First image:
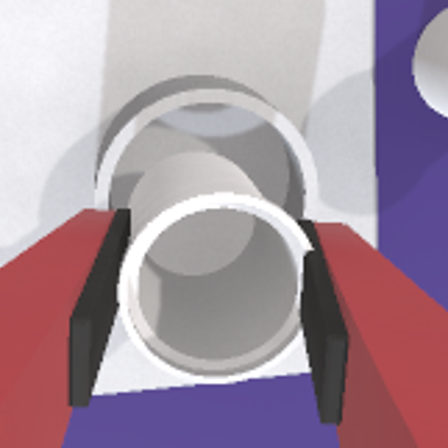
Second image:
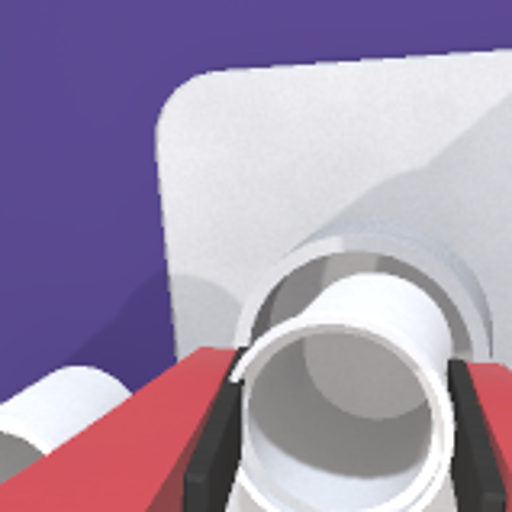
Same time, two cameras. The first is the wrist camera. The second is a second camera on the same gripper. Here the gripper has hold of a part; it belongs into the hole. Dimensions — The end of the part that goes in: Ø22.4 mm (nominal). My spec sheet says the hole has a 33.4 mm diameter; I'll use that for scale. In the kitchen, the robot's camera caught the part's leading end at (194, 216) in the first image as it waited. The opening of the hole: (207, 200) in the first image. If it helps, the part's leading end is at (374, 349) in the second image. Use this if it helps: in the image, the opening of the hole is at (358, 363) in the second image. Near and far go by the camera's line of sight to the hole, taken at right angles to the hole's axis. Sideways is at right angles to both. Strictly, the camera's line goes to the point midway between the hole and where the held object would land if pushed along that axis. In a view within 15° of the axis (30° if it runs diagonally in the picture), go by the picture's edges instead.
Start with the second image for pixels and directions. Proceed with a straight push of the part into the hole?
Yes. It's lined up and straight, so push it straight in.
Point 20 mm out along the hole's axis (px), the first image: (224, 239)
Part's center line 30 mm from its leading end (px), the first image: (217, 283)
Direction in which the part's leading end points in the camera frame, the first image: [-0.08, -0.24, 0.97]
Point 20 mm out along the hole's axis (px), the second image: (334, 410)
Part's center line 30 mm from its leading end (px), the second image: (339, 421)
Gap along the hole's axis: 0.7 mm
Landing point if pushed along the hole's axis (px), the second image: (375, 348)
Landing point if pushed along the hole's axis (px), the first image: (193, 215)
